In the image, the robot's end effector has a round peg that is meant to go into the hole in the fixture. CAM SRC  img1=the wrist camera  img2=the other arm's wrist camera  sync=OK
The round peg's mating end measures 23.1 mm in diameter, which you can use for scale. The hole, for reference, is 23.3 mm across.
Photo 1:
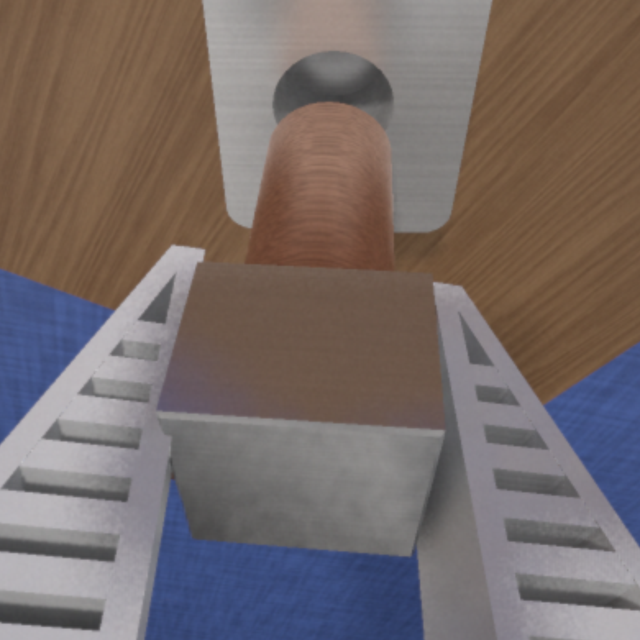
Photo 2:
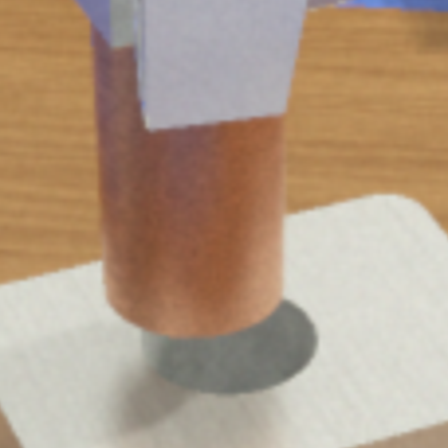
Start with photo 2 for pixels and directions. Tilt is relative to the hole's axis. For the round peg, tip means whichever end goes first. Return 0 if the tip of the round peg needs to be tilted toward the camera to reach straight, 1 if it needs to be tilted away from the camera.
1
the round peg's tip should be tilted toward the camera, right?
no
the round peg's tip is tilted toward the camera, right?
yes
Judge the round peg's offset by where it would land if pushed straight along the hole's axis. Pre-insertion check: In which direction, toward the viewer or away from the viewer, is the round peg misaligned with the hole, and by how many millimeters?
Toward the viewer, 1.2 mm
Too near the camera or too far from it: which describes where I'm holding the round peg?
Too near the camera.
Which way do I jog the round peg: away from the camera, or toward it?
away
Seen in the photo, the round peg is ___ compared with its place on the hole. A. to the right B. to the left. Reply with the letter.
B
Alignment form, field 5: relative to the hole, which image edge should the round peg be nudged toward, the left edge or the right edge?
Right edge
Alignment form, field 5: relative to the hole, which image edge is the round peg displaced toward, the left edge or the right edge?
Left edge
